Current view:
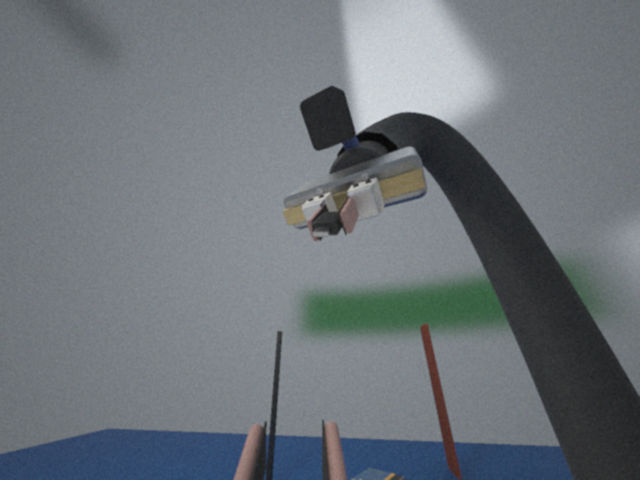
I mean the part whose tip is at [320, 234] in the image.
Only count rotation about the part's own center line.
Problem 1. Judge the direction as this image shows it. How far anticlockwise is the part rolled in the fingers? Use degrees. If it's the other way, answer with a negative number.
-14
